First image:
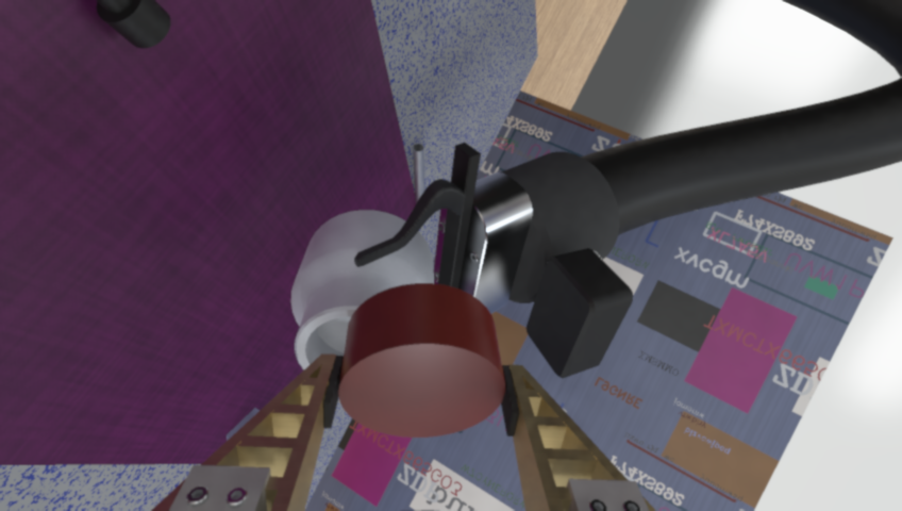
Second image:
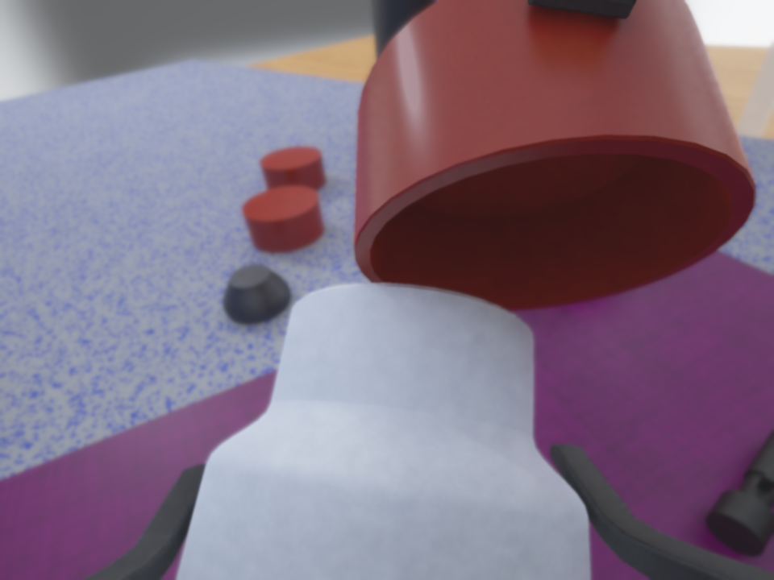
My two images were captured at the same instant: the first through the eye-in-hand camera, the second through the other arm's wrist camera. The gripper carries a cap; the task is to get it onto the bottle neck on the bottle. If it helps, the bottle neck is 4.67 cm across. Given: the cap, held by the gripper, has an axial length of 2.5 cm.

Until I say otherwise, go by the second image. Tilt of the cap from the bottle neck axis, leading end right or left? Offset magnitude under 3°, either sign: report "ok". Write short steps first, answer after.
Leading end at (531, 258)
20 mm back along its center line: (516, 149)
If it were straight, that would be at (531, 151)
The difference has a component of 15.5 px left
At about 6.21 px/mm, that's 15.5 / 6.21 = 2.5 mm
Its rear end leans asin(2.5 / 20) = 7° that way, so its leading end points right
So: right
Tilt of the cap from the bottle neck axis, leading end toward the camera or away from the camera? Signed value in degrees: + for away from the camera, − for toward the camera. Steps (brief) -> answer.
Leading end at (531, 258)
20 mm back along its center line: (516, 149)
If it were straight, that would be at (531, 151)
The difference has a component of 3.4 px toward the camera
At about 4.19 px/mm, that's 3.4 / 4.19 = 0.8 mm
Its rear end leans asin(0.8 / 20) = 2° that way, so its leading end points away from the camera
So: 2
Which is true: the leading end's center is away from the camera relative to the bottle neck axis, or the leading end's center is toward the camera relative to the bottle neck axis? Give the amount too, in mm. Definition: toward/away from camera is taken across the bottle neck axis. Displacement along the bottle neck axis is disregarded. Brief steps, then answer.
The second image: leading end at (531, 258), bottle neck at (409, 328)
The first image: leading end at (422, 335), bottle neck at (356, 354)
Let g be the gap along the axis, d the offset away from the second image's camera, and s the offset to the right in the second image
s ≈ 19.6 mm
In the second image it looks 12.6 mm out along the axis: 0.96 g - 0.29 d + 0.04 s = 12.6
In the first image it looks 22.1 mm across the axis (right is positive): -1.0 d + 0.01 s = 22.1
Solving: g = 5.7 mm, d = -21.9 mm
So: toward, 21.9 mm
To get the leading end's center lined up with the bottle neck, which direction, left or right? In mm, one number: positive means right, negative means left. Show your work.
Leading end at (531, 258), bottle neck at (409, 328)
Gap along the axis ≈ 5.7 mm
Pushed straight on, it lands at (531, 293)
Its miss has a component of 115.5 px right
Scale that way ≈ 5.89 px/mm
Offset = 115.5 / 5.89 = 19.6 mm
So: -19.6
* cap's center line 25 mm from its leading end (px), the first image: (423, 396)
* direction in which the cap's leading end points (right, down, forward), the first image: [-0.06, -0.66, 0.75]
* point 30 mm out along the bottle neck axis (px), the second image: (424, 202)
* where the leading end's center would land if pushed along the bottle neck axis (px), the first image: (422, 324)
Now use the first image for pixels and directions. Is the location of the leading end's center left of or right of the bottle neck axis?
right
